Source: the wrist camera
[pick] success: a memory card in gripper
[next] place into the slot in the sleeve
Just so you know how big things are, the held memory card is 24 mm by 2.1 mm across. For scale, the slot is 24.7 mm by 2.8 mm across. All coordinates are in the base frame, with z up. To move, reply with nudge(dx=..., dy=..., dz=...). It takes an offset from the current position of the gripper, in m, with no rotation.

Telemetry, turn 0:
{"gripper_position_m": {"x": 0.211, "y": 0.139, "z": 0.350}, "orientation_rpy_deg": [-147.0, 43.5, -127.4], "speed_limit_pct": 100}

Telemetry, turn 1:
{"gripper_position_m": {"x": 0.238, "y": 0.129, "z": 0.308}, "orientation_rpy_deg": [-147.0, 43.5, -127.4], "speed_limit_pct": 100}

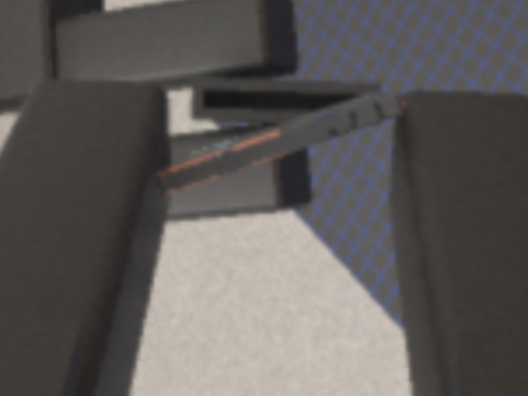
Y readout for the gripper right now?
0.129 m

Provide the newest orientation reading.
[-147.0, 43.5, -127.4]
